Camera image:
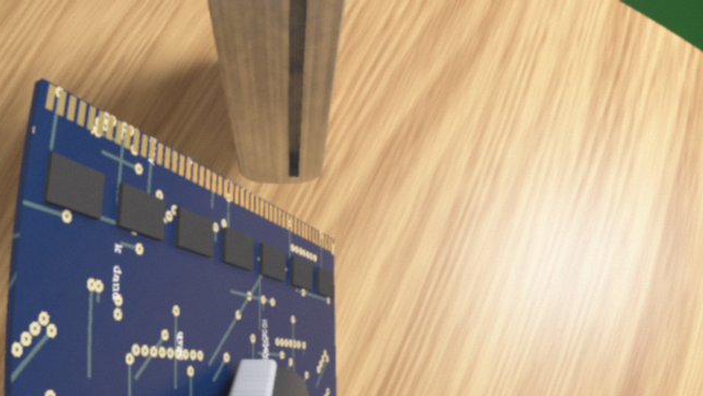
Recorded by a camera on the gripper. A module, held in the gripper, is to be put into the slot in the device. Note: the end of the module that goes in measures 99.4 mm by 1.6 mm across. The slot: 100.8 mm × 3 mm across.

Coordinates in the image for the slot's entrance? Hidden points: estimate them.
(295, 85)

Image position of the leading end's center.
(232, 184)

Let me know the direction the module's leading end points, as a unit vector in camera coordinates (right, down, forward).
[-0.02, -0.99, 0.17]

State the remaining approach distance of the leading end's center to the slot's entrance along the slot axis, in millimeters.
21.9 mm

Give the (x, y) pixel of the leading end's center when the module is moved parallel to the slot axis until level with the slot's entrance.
(237, 88)

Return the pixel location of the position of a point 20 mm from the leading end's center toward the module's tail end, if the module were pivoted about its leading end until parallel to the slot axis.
(230, 284)

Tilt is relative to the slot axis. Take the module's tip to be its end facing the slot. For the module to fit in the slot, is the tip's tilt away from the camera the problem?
No

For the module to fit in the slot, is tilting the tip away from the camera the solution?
Yes

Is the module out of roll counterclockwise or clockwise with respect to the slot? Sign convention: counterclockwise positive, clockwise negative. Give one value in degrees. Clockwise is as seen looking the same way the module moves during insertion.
26.6

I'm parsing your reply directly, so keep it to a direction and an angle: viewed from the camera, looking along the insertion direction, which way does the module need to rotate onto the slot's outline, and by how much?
clockwise 26.6°

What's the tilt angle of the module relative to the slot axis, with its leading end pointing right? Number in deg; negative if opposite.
-0.2

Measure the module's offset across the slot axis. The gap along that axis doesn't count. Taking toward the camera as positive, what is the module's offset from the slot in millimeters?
-1.8 mm

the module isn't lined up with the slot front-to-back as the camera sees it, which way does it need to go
forward, toward the camera

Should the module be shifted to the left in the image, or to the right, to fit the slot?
It should be shifted to the right.

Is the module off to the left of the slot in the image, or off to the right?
It's off to the left.
